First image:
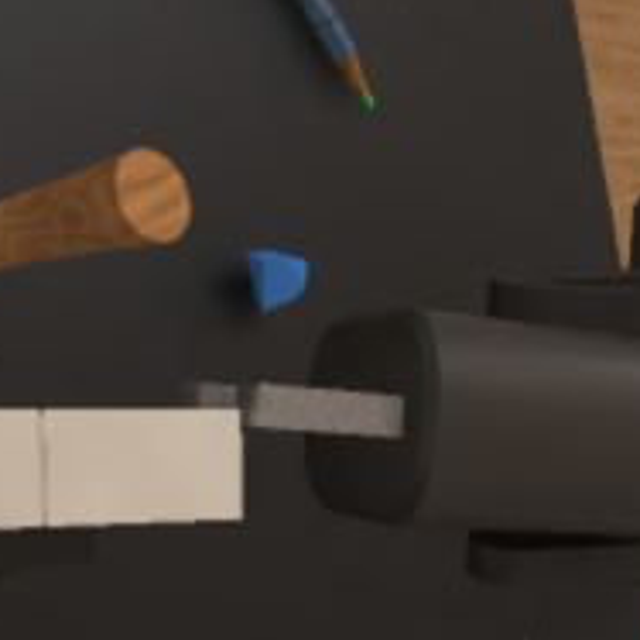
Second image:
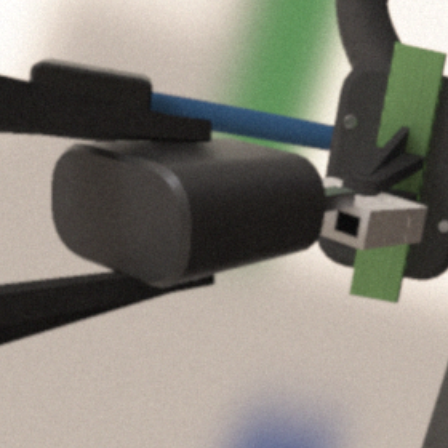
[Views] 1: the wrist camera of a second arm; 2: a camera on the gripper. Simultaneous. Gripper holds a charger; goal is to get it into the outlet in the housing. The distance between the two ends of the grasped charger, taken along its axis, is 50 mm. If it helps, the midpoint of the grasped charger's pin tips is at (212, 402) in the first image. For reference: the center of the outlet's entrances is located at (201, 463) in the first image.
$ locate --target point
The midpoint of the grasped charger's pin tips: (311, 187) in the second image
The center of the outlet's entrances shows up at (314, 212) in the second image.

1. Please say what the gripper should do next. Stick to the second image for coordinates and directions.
Tilt the charger's back end 5.1° up in the image, pivoting on its tip. Roll it 2.4° clockwise, as seen from its back end. Move the charger 6.3 mm down in the image. Then guide it straight in.
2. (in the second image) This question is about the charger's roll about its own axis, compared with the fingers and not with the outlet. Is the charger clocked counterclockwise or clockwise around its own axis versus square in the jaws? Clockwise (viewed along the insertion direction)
clockwise
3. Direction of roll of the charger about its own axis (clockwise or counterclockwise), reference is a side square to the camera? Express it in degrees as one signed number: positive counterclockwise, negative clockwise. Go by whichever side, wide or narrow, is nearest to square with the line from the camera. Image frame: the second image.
-17.3
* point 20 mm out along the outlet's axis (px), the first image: (393, 459)
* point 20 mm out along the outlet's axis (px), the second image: (248, 216)
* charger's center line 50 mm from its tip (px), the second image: (112, 214)
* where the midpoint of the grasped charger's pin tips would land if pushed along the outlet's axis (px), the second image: (313, 187)
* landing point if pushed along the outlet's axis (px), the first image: (204, 402)
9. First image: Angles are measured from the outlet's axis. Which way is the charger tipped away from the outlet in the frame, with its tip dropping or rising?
rising
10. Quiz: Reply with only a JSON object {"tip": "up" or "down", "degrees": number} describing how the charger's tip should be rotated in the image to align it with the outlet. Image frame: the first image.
{"tip": "down", "degrees": 4.6}
